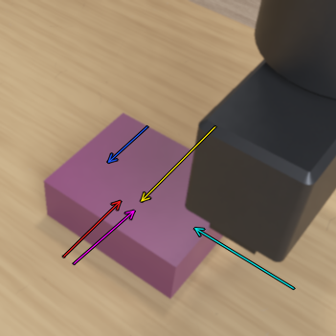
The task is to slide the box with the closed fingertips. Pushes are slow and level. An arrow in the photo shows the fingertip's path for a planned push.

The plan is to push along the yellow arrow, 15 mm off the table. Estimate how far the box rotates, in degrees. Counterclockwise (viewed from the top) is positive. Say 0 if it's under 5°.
0
